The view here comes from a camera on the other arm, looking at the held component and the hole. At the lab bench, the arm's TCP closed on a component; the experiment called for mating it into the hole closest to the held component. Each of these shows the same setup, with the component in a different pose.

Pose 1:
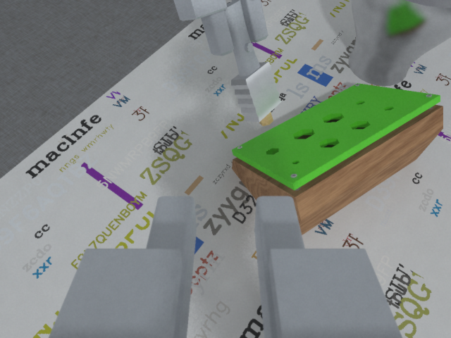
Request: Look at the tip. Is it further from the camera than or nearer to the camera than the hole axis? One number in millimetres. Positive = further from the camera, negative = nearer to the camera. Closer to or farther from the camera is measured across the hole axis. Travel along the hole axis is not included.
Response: -2.5
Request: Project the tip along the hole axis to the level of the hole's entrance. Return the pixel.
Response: [274, 152]
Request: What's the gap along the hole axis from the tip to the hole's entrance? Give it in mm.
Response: 25.3 mm

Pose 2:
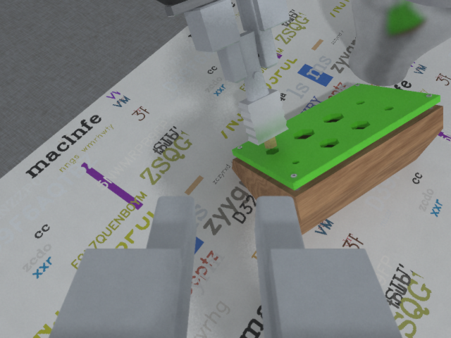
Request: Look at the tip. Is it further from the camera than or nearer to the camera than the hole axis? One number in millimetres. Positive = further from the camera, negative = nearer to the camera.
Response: 0.0
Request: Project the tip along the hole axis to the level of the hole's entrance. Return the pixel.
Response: [272, 151]
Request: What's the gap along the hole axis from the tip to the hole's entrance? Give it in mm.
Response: 4.8 mm

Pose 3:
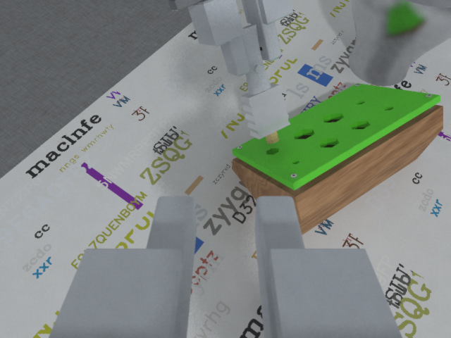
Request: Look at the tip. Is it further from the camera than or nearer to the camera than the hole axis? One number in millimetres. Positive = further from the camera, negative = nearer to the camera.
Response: 1.0
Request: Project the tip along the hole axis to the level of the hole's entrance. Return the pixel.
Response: [275, 149]
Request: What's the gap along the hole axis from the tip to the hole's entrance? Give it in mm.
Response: 7.8 mm

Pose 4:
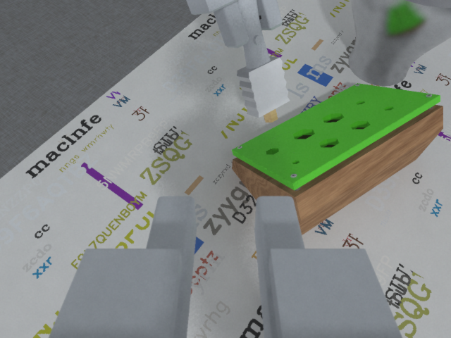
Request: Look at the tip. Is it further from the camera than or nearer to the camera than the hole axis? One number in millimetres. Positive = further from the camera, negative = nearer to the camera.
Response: -8.2
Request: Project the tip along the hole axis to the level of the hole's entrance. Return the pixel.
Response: [280, 154]
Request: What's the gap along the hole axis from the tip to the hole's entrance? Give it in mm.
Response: 29.1 mm
